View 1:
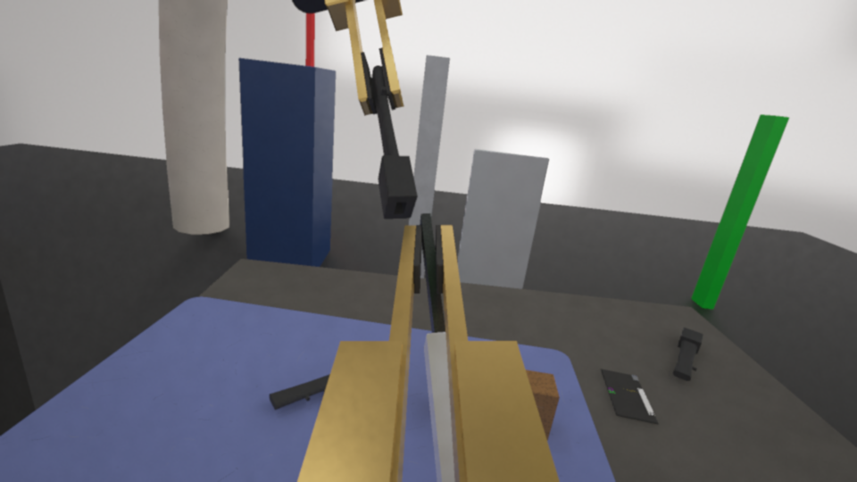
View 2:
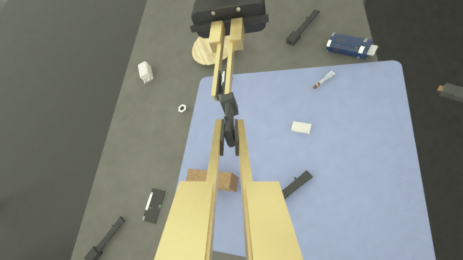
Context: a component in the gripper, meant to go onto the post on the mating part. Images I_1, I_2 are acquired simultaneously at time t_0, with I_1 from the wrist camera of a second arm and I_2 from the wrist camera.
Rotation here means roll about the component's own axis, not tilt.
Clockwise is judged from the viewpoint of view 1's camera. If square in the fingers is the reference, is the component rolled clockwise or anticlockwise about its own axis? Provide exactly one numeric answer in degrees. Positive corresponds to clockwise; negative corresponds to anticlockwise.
20.1

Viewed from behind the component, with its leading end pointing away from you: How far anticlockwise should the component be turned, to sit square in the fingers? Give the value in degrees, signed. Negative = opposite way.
-20.1

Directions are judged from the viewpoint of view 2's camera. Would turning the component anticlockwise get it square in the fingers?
no

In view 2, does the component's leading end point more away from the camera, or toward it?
away
